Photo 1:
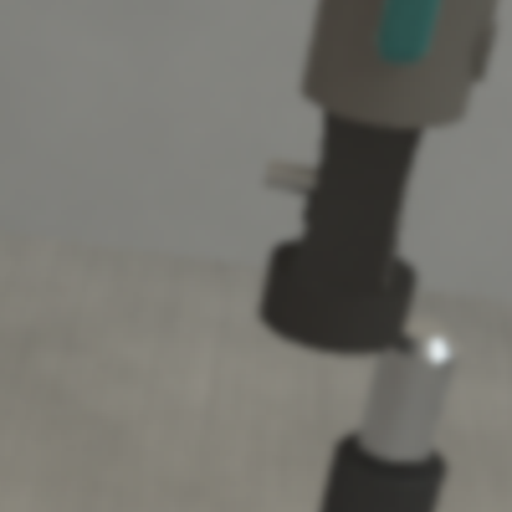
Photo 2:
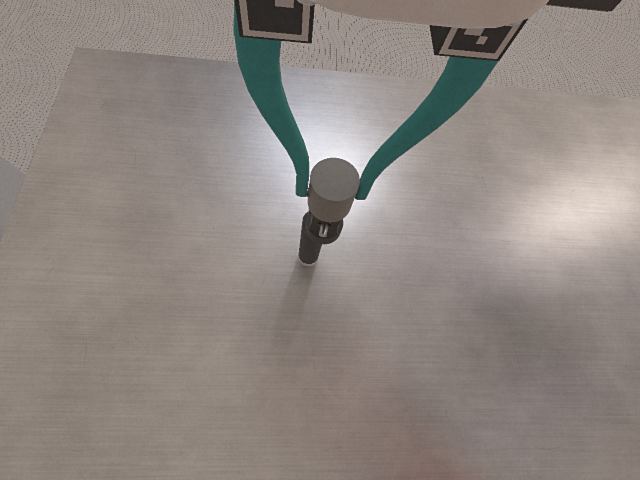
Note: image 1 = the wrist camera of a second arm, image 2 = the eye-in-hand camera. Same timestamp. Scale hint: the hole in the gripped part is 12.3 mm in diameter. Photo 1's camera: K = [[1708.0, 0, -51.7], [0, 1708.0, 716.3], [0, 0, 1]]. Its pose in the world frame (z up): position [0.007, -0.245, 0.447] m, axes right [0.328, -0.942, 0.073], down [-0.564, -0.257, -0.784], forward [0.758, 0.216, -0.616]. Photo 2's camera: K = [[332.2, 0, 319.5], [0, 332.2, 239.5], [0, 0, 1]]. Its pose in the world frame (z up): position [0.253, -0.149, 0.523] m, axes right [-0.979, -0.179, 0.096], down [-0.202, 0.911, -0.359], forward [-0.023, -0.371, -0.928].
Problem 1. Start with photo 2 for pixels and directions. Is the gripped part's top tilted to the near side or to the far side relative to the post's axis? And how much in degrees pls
0.3° to the far side

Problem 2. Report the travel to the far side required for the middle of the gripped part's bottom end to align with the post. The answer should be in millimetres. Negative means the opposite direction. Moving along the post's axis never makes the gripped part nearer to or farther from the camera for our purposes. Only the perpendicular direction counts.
13

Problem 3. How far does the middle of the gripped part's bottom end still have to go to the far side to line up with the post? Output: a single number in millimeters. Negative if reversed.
13
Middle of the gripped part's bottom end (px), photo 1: (330, 324)
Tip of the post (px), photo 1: (424, 329)
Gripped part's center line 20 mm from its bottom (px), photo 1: (361, 190)
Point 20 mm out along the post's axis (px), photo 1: (459, 197)
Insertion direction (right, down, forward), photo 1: [-0.07, 0.78, 0.62]
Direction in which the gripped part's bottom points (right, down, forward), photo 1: [-0.08, 0.79, 0.61]
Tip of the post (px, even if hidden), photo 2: (318, 206)
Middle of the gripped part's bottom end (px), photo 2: (323, 227)
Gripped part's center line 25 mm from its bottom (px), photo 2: (327, 208)
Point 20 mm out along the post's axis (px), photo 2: (321, 190)
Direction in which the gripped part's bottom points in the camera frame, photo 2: [-0.08, 0.37, 0.93]
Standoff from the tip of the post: 0 mm
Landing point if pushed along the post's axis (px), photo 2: (323, 228)
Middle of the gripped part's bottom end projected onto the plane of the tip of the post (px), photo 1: (329, 325)
